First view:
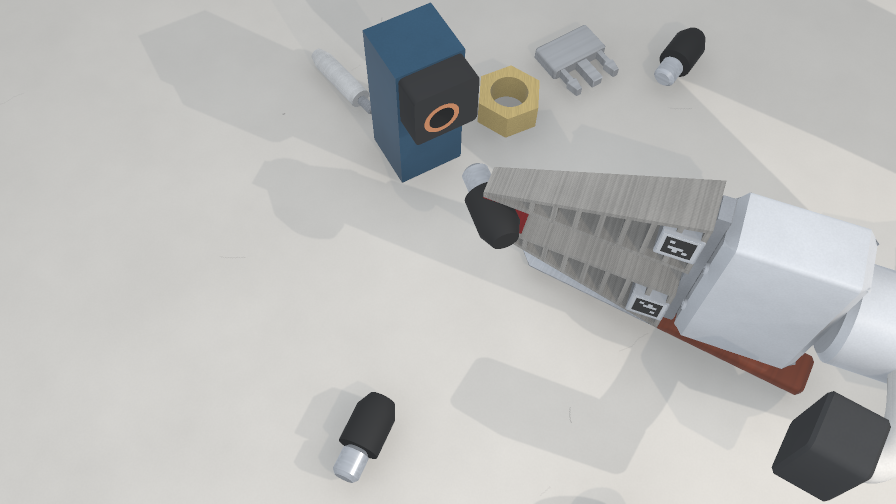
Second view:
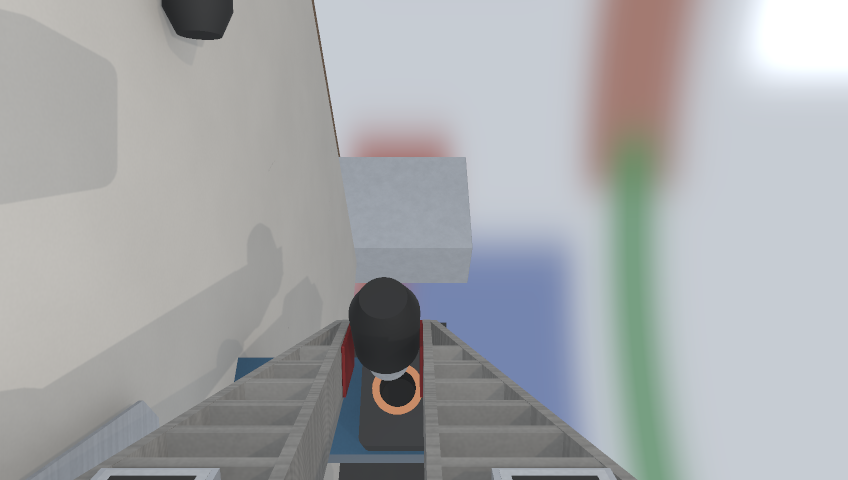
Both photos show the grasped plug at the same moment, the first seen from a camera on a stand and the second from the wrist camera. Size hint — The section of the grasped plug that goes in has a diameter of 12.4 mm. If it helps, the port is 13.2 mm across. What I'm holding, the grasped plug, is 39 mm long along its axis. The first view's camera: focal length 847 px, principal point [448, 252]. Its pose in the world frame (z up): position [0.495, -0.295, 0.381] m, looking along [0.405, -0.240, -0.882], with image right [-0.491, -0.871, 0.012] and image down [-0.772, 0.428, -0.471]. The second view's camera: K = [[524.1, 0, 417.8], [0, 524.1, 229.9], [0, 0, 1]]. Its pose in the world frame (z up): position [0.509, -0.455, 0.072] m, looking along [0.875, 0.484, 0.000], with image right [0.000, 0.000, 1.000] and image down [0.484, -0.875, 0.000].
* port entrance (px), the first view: [441, 117]
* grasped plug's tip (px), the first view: [473, 169]
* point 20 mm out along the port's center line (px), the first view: [463, 149]
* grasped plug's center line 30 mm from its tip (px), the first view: [497, 223]
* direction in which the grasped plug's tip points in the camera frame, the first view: [-0.34, -0.83, 0.45]
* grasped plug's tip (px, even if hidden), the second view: [388, 363]
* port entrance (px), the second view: [397, 388]
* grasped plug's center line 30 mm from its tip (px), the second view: [384, 315]
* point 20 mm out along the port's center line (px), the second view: [395, 374]
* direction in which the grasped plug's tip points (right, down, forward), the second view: [-0.01, 0.63, 0.78]
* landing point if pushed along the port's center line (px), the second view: [393, 385]
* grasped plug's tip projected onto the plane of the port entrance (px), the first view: [440, 120]
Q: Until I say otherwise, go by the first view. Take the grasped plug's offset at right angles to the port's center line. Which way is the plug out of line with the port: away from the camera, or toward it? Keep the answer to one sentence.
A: It is out of line away from the camera.
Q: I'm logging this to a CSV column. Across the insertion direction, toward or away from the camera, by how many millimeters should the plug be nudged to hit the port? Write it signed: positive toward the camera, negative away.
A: 1.3
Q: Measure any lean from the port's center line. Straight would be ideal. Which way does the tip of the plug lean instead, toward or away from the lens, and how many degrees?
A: Away from the lens, 4°
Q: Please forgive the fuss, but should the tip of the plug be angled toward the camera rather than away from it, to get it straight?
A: Yes
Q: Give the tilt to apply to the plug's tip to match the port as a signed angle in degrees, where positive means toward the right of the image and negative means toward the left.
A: -9°
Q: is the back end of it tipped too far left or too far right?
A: left
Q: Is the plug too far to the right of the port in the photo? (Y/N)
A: N
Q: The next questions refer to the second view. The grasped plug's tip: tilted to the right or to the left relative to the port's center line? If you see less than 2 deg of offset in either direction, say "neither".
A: neither
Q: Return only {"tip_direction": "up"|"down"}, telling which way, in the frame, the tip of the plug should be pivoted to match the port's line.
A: {"tip_direction": "up"}
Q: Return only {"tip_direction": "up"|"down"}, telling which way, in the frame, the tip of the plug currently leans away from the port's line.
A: {"tip_direction": "down"}
